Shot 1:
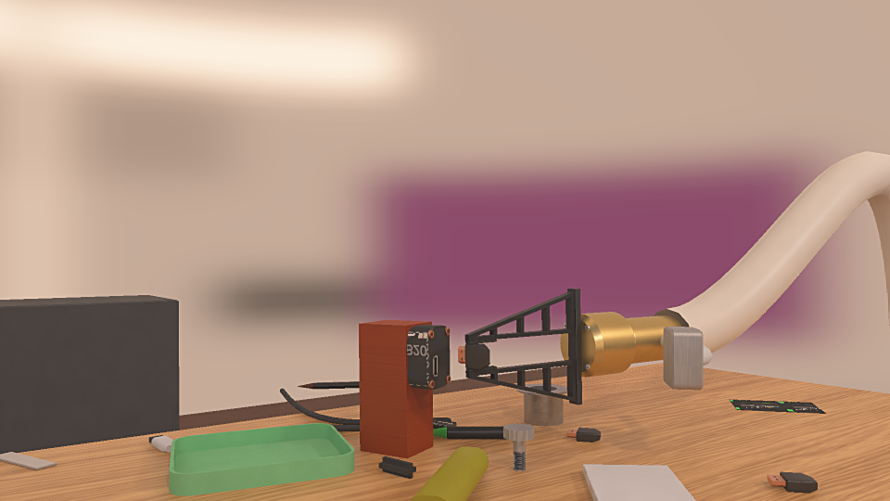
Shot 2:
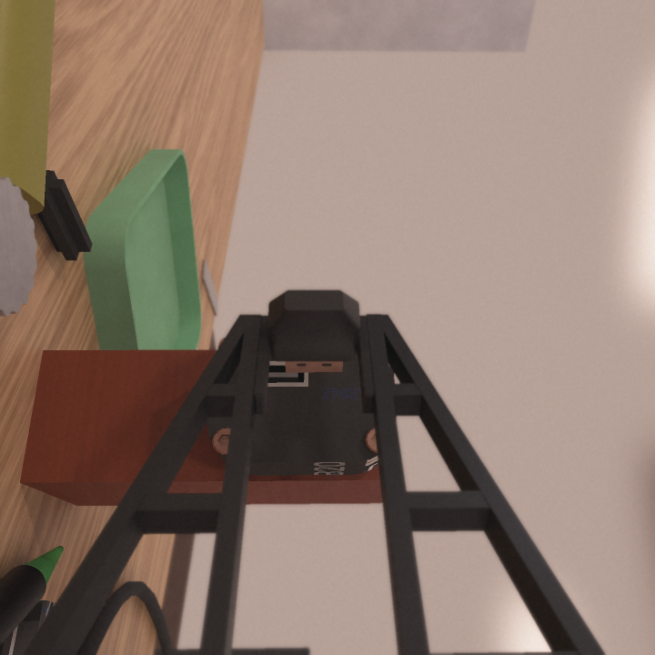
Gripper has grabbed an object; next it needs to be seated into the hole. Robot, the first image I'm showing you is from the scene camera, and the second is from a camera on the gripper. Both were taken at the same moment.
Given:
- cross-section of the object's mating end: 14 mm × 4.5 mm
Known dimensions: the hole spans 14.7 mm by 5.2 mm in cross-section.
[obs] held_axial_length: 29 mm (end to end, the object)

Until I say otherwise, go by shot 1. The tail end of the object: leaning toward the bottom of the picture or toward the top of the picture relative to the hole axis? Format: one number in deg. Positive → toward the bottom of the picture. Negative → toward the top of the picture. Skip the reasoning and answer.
1
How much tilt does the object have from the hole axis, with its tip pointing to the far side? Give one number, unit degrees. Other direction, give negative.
8
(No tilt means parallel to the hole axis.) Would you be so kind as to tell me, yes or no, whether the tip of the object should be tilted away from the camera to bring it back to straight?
No
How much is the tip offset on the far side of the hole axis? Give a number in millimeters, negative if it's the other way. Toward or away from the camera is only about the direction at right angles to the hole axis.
3.0
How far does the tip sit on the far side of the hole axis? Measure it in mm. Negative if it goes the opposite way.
3.0
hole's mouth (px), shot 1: x=435, y=366
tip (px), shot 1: x=459, y=354
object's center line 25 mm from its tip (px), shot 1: x=483, y=356
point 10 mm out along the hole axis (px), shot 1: x=445, y=367
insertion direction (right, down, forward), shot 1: [-0.86, 0.02, 0.51]
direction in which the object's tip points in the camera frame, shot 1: [-0.78, 0.02, 0.63]
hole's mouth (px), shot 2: x=278, y=374
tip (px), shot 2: x=314, y=364
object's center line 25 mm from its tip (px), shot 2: x=314, y=310
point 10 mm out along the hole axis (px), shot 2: x=276, y=361
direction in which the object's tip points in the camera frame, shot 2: [-0.02, 0.52, 0.85]
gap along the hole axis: 20.7 mm
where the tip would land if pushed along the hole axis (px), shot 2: x=314, y=389
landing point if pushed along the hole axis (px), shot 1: x=437, y=353
